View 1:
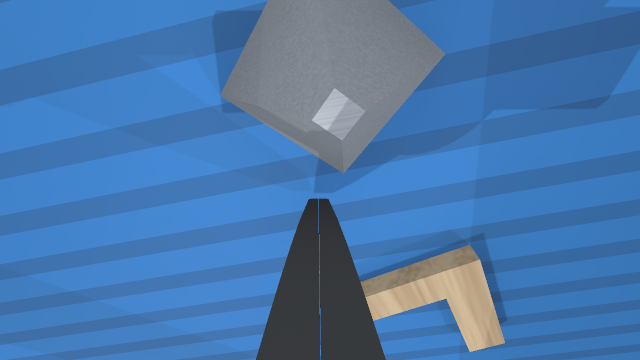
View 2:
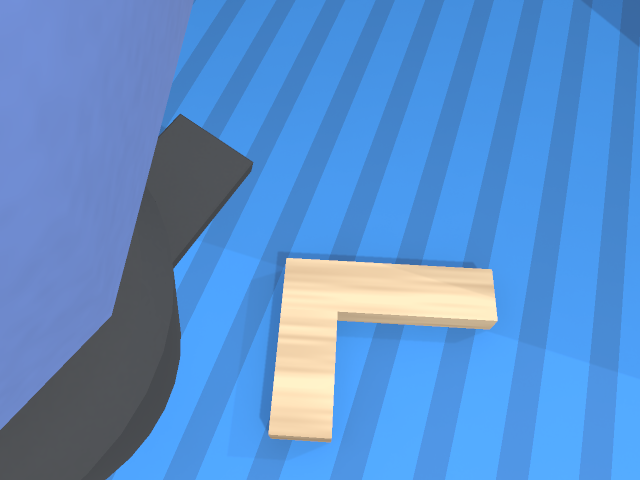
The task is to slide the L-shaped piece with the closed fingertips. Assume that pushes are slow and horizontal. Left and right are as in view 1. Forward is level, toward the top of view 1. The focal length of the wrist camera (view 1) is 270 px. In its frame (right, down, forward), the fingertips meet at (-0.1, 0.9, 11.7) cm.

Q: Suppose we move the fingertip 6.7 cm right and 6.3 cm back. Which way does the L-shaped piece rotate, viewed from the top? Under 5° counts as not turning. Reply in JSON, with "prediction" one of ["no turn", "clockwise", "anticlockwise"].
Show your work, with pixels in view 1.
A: The push goes from (318, 201) to (439, 294).
In view 1, it goes mostly right.
The center of mass is at (444, 299).
The push's line passes through the center of mass.
Pushing right, through the center of mass, slides it with almost no turn.
Answer: {"prediction": "no turn"}
